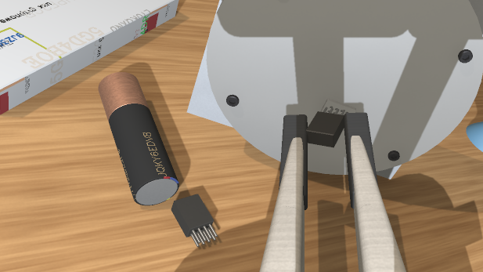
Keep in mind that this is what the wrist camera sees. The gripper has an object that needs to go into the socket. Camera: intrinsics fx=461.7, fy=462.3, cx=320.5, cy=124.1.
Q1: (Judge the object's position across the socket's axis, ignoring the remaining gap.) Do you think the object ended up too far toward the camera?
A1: Yes
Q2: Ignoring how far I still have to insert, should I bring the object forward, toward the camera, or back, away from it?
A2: I should bring it back.
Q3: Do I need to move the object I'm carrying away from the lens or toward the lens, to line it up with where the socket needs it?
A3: I need to move it away from the lens.
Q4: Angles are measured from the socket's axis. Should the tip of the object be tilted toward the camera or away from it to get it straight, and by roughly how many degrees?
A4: Toward the camera, 7°
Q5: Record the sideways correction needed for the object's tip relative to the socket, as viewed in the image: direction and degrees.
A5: Left, 16°
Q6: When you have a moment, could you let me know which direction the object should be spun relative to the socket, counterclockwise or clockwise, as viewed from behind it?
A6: Clockwise
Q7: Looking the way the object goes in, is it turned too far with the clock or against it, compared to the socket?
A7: Against it
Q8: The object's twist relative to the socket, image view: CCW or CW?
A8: CCW
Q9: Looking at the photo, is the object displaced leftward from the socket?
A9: Yes
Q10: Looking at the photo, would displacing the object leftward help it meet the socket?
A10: No
